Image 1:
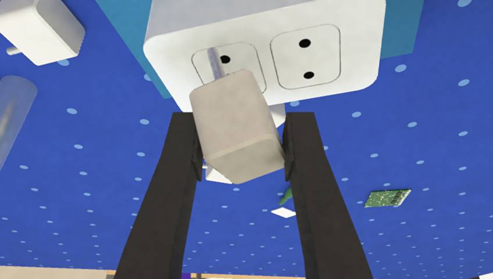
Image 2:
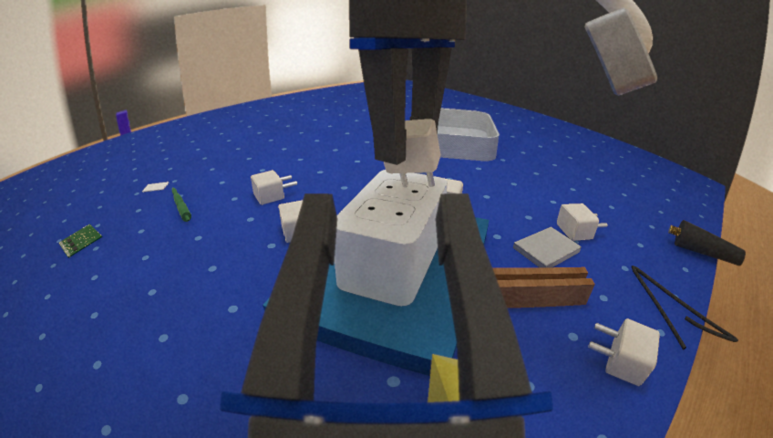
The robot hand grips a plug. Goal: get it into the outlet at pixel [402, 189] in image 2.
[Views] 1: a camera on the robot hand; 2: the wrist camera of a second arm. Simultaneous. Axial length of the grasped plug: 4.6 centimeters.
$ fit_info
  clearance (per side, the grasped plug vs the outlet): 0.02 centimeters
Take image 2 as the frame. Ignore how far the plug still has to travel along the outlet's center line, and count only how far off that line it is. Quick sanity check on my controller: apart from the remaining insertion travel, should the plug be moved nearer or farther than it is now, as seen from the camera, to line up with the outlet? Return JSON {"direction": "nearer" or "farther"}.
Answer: {"direction": "farther"}

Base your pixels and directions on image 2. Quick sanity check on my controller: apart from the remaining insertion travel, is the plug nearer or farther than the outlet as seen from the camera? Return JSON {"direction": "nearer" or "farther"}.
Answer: {"direction": "nearer"}

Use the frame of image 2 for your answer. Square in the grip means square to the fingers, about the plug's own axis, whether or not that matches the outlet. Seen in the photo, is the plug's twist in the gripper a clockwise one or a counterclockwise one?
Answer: It's a counterclockwise twist.

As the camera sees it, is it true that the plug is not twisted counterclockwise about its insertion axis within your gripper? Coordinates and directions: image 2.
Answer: No

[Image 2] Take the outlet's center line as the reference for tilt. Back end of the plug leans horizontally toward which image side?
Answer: Left

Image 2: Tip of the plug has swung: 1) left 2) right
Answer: 2

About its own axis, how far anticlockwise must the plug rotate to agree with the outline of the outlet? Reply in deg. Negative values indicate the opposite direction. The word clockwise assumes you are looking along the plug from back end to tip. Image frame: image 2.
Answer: -3.4

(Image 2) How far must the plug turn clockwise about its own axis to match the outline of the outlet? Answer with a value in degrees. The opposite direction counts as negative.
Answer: 3.4

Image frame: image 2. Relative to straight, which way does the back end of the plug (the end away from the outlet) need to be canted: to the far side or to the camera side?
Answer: Far side

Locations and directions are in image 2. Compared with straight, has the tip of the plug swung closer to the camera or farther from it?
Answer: farther

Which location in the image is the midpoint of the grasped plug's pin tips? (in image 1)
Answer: (220, 63)

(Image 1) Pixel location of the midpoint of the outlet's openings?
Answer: (230, 74)

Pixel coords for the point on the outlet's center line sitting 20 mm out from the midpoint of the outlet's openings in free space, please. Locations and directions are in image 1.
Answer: (231, 110)

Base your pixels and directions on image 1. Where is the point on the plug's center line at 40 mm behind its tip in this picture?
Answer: (246, 150)

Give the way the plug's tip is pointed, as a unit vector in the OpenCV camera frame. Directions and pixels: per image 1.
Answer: [-0.27, -0.86, 0.43]

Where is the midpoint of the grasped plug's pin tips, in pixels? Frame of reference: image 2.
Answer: (418, 185)

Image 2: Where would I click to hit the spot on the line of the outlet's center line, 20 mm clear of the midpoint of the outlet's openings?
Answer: (402, 163)

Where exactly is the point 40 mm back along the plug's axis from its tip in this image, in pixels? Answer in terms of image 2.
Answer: (407, 135)

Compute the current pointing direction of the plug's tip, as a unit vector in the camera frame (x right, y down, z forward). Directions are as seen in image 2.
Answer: [0.23, 0.75, 0.62]

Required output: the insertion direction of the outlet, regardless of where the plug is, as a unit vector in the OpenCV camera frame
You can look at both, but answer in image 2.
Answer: [-0.01, 0.86, 0.52]

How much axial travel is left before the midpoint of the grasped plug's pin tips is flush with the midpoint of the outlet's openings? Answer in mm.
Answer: 4.2 mm

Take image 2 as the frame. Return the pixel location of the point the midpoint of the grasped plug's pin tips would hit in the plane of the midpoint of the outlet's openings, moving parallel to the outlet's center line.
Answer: (418, 191)

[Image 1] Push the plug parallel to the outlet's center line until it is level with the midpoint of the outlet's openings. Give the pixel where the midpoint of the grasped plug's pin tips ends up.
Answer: (220, 56)

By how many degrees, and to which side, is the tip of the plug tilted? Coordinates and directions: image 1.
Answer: 14.6° to the left

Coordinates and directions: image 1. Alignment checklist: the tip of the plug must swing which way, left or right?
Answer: right

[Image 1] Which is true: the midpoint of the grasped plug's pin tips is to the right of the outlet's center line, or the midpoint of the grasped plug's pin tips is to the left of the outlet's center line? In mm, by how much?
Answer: Left, 4.6 mm
